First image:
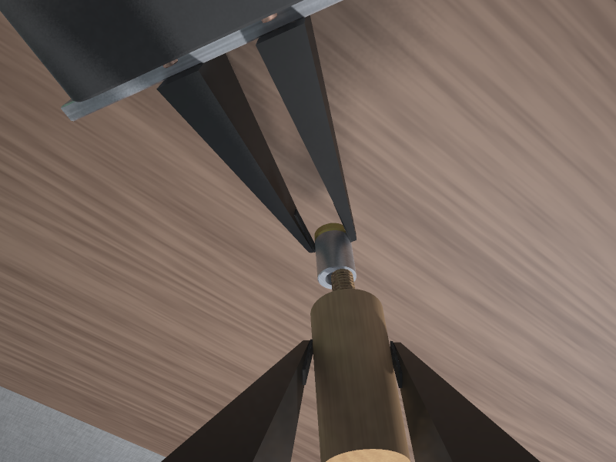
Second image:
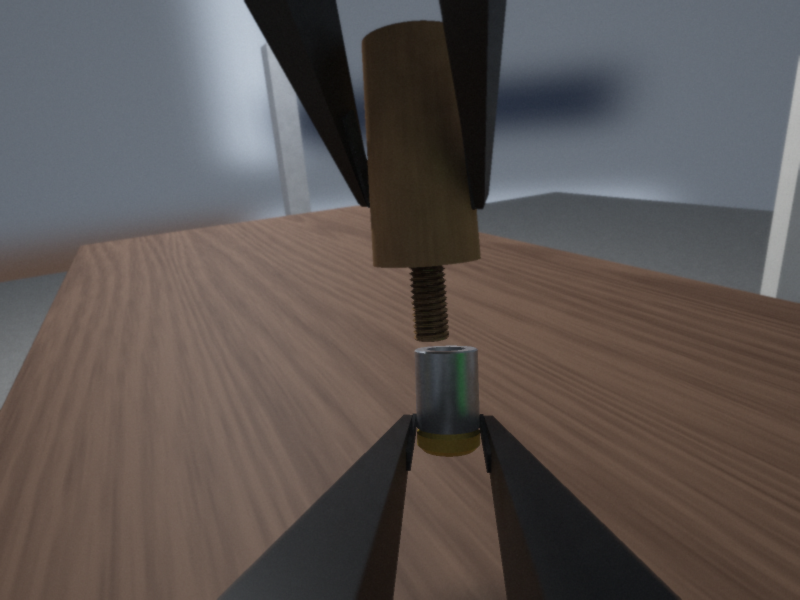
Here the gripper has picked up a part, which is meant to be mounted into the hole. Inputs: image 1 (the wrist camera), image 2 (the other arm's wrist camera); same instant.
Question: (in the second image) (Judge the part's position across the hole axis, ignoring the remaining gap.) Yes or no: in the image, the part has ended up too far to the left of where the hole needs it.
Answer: Yes
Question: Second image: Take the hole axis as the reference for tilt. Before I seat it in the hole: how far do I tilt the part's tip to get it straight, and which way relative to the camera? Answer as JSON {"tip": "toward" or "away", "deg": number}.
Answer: {"tip": "toward", "deg": 9}
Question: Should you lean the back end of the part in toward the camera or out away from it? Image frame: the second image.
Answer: away
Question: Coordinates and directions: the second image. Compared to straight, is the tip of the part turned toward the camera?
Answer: No
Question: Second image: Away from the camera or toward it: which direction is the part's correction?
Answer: Away from the camera.
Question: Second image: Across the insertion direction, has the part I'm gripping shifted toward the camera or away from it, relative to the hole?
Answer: It has shifted toward the camera.
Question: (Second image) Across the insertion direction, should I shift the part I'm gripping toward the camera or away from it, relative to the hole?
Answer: I should shift it away from the camera.
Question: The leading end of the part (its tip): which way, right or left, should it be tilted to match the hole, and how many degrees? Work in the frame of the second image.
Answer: Left, 2°
